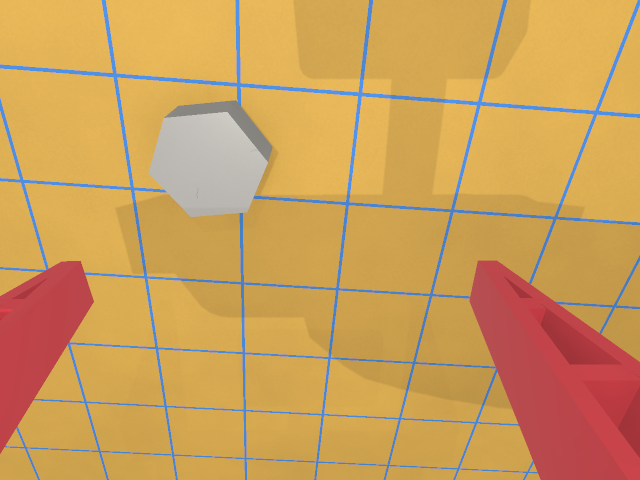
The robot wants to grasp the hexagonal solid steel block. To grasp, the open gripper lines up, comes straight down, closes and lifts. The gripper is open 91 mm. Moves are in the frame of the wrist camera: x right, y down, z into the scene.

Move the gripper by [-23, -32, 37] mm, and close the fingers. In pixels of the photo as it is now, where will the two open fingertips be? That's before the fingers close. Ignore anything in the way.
[77, 170] and [360, 169]

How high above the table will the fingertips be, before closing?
7 mm

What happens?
It's held firmly, and lifts cleanly.
